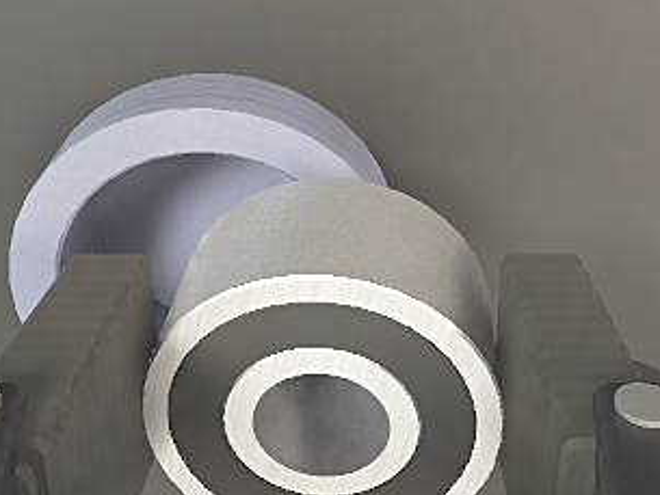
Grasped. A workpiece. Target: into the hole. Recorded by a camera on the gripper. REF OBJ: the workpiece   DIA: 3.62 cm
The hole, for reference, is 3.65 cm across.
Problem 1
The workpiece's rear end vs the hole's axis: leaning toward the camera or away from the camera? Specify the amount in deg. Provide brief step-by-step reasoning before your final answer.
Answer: If it were straight, the workpiece would be seen about 36° from end-on
It's seen about 39° from end-on
Its rear end leans 39 - 36 = 3° away from the camera, so its leading end points toward the camera
Answer: away, 3°

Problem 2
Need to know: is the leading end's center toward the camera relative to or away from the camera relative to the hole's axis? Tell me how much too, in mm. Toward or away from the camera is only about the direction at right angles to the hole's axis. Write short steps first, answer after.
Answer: Leading end at (335, 311), hole at (209, 287)
Gap along the axis ≈ 5.5 mm
Pushed straight in, it lands at (335, 284)
Its miss has a component of 14.6 px toward the camera
Scale that way ≈ 6.77 px/mm
Offset = 14.6 / 6.77 = 2.2 mm
Answer: toward, 2.2 mm

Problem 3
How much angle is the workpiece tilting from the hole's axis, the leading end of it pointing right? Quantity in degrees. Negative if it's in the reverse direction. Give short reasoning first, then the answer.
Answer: Leading end at (335, 311)
10 mm back along its center line: (328, 370)
If it were straight, that would be at (336, 367)
The difference has a component of 7.3 px left
At about 9.27 px/mm, that's 7.3 / 9.27 = 0.8 mm
Its rear end leans asin(0.8 / 10) = 5° that way, so its leading end points right
Answer: 5

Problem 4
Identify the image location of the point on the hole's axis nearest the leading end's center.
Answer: (202, 314)
